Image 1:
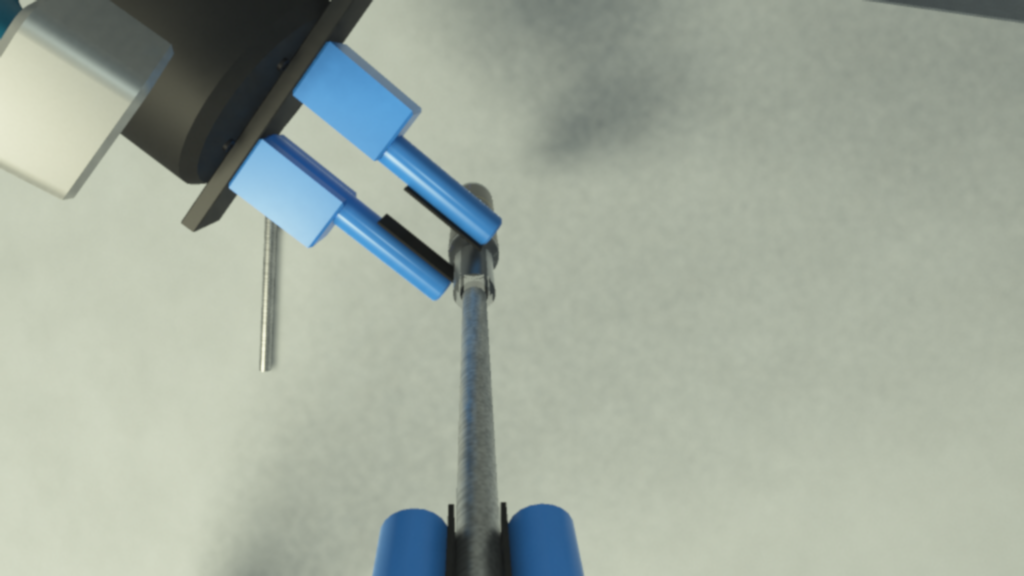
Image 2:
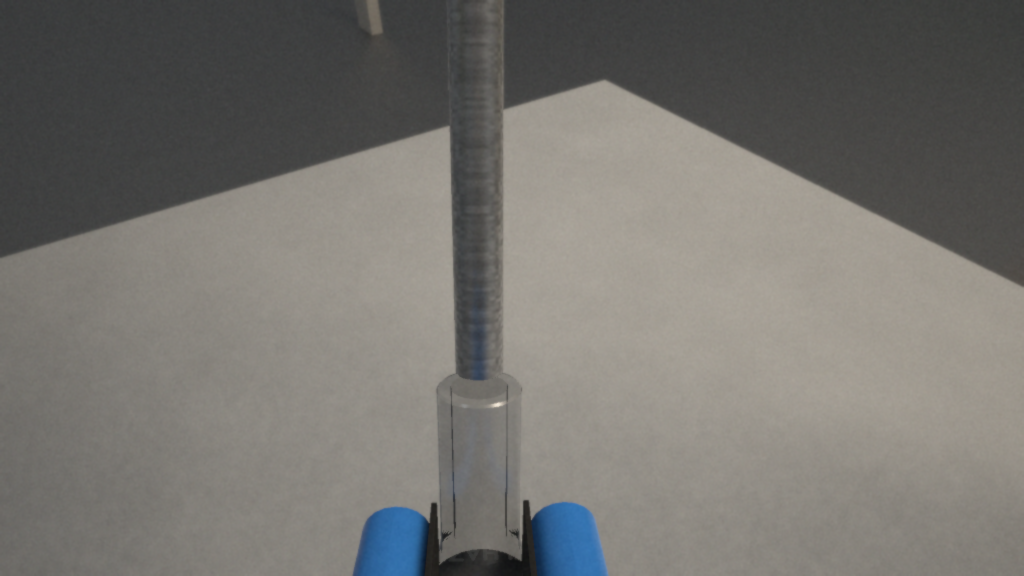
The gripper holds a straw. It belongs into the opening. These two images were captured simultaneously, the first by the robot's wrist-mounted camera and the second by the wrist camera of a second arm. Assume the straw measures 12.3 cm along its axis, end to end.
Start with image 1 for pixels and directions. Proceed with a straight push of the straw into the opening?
Yes. It's lined up and straight, so guide it straight in.
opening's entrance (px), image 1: (474, 293)
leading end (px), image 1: (474, 297)
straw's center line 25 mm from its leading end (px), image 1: (474, 330)
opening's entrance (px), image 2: (479, 386)
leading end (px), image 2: (479, 370)
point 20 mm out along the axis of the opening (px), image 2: (478, 275)
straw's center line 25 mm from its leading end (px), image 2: (477, 227)
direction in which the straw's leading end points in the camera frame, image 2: [0.00, 0.96, 0.29]
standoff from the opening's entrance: 3.0 mm
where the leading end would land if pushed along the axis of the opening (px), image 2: (479, 386)
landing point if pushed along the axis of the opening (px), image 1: (474, 294)

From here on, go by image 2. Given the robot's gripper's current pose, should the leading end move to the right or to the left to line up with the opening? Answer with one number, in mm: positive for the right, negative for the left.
-0.1

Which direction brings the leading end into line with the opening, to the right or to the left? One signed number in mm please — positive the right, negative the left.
-0.1
